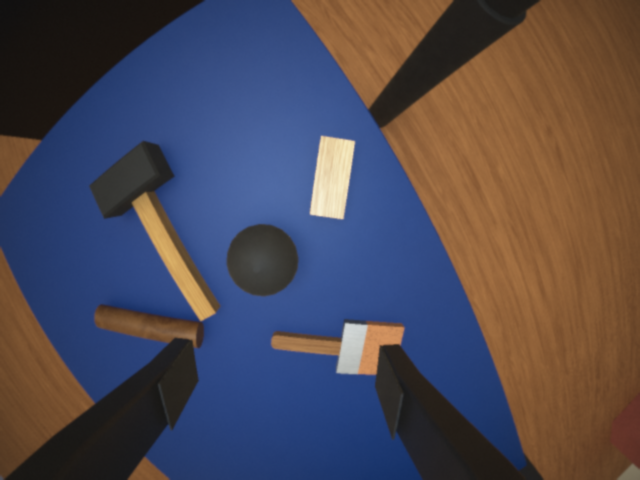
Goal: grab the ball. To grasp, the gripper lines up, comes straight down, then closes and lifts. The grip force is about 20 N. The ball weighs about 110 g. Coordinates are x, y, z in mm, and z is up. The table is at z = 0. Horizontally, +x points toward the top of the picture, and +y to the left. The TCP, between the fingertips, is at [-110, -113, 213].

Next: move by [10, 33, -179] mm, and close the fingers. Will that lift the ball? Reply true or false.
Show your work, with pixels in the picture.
Open fingertips: [222, 258] and [306, 260]
Their height above the table: 34 mm
Way in: clear.
The fingers overlap it by 38 mm from their tips.
Width at the pads: 71 mm
Once gripped, the pads press on it head-on.
Weight: about 110 g
Center of mass: [262, 260], 1 mm horizontally from the middle of where it's gripped
The pads can hold that.
Answer: true

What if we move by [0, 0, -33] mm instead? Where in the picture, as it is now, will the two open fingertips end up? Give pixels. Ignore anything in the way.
[214, 331] and [365, 335]

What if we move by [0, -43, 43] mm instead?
[277, 429] and [503, 408]

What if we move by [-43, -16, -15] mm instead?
[242, 412] and [392, 412]

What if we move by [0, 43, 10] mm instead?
[111, 361] and [282, 381]
